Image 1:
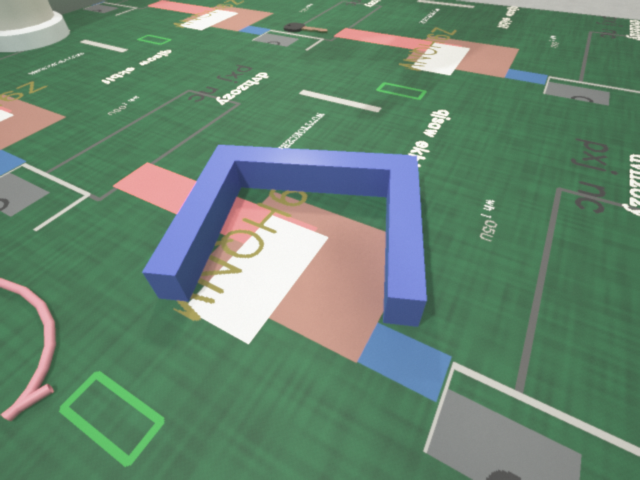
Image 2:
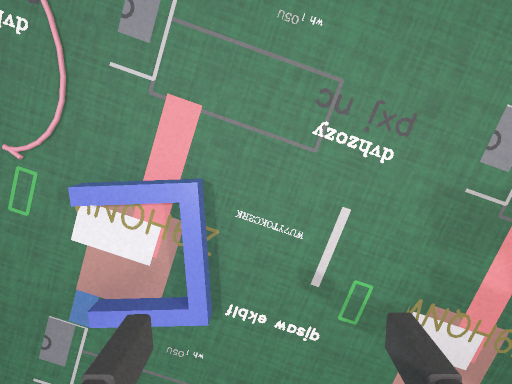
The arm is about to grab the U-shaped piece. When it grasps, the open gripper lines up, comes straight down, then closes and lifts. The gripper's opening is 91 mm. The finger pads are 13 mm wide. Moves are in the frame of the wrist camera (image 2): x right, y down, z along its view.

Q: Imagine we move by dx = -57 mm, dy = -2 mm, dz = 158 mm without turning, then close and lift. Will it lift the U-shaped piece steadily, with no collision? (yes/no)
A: yes
